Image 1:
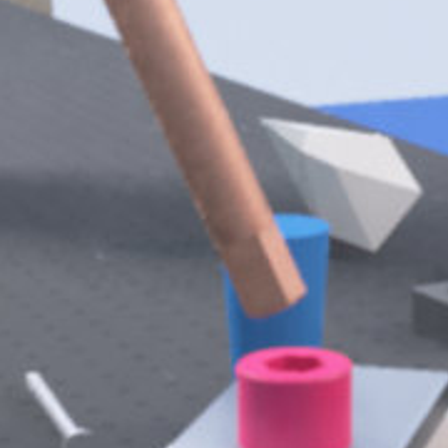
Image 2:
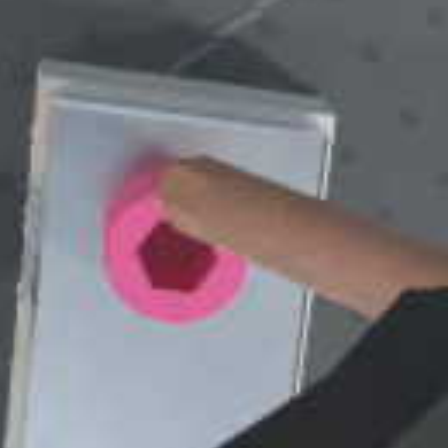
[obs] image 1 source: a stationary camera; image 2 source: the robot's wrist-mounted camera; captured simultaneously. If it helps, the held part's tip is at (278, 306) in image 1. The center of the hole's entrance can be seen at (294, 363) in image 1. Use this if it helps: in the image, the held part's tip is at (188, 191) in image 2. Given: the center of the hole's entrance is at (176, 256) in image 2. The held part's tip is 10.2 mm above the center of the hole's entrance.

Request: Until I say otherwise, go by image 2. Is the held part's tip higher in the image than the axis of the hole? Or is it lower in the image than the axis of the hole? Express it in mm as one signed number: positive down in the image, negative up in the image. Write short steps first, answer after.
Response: Leading end at (188, 191), hole at (176, 256)
Gap along the axis ≈ 10.2 mm
Pushed straight in, it lands at (182, 170)
Its miss has a component of 86.0 px up in the image
Scale that way ≈ 9.2 px/mm
Offset = 86.0 / 9.2 = 9.3 mm
=> -9.3
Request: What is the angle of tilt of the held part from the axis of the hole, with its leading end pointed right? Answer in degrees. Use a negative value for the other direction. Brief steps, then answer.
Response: Leading end at (188, 191)
30 mm back along its center line: (343, 255)
If it were straight, that would be at (209, 265)
The difference has a component of 136.5 px right
At about 11.38 px/mm, that's 136.5 / 11.38 = 12.0 mm
Its rear end leans asin(12.0 / 30) = 24° that way, so its leading end points left
=> -24
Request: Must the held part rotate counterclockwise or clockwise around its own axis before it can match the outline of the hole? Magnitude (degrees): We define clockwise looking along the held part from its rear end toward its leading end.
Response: 12° clockwise
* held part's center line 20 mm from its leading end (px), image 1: (212, 161)
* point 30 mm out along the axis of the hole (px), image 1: (293, 136)
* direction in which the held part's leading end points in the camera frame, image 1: [0.41, 0.88, 0.22]
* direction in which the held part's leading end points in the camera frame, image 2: [-0.65, -0.29, 0.70]
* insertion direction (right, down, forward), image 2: [-0.29, -0.33, 0.90]
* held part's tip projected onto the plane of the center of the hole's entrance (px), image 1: (278, 384)
